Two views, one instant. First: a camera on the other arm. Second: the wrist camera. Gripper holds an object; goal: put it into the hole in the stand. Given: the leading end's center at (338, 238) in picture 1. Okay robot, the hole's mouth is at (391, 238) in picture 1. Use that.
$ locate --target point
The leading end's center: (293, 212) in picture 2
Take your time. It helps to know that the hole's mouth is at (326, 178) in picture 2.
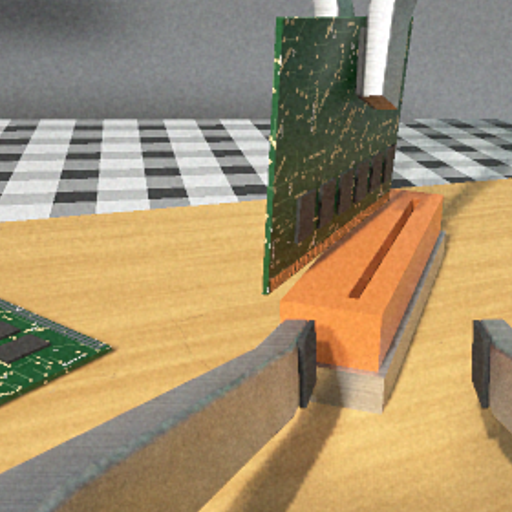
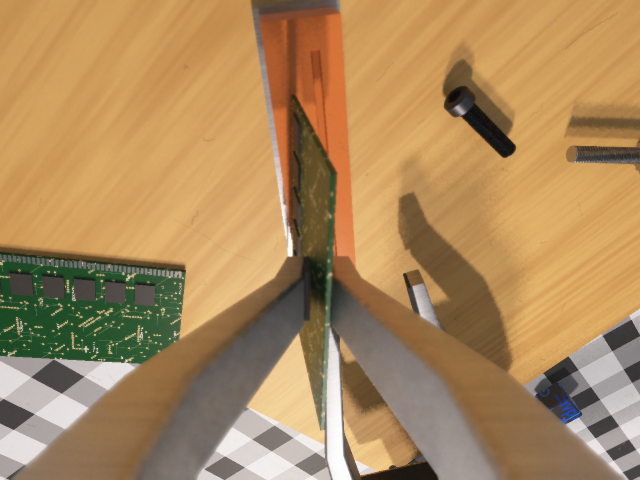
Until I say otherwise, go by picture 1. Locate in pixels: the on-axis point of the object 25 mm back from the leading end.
(346, 161)
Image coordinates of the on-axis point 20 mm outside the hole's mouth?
(394, 180)
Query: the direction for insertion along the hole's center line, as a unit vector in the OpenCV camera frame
[-0.07, 0.91, 0.40]
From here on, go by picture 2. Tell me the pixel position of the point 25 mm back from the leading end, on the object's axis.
(303, 246)
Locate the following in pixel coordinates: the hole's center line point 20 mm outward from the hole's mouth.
(334, 202)
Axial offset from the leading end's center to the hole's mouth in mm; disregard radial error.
2.2 mm
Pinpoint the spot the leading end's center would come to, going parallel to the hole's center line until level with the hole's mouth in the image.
(293, 210)
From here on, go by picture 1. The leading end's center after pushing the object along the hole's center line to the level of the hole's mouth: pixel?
(338, 244)
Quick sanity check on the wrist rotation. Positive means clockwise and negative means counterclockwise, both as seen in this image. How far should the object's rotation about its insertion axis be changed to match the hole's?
-7°
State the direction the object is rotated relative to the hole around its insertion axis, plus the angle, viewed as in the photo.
clockwise, 7°
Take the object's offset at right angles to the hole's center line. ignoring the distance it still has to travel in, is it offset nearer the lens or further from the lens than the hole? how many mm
nearer the lens, 8.6 mm
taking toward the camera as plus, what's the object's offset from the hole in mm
+8.6 mm
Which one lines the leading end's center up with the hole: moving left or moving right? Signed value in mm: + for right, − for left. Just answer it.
17.2
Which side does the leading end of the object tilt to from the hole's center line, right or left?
Left
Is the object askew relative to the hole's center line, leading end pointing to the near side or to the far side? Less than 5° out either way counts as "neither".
neither
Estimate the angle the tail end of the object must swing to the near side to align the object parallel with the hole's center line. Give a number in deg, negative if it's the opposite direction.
-1
